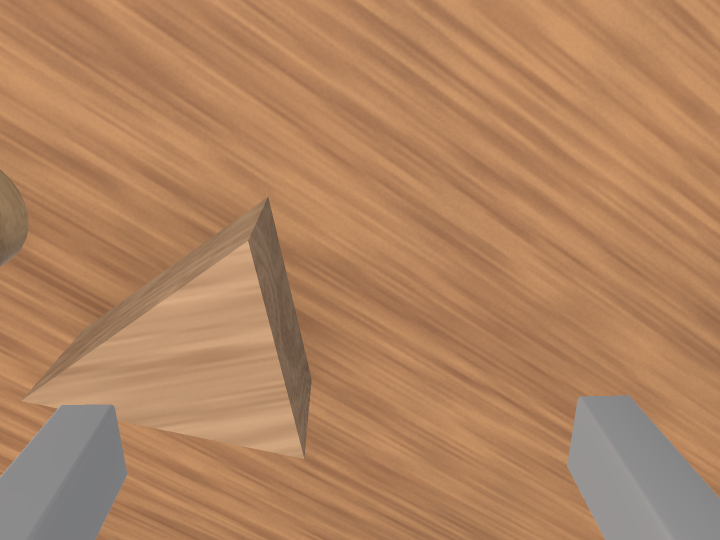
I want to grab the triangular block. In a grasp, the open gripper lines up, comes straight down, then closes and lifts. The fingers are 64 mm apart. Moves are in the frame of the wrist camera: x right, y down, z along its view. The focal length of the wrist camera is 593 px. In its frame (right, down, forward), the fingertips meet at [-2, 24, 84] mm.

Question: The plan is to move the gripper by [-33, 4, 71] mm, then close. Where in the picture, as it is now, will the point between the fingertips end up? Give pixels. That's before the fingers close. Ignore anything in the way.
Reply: [226, 377]

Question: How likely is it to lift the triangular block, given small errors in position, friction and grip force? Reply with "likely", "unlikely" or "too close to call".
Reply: too close to call

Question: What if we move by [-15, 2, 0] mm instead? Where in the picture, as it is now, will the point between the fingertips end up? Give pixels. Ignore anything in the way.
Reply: [241, 451]

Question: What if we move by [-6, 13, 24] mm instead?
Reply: [316, 470]
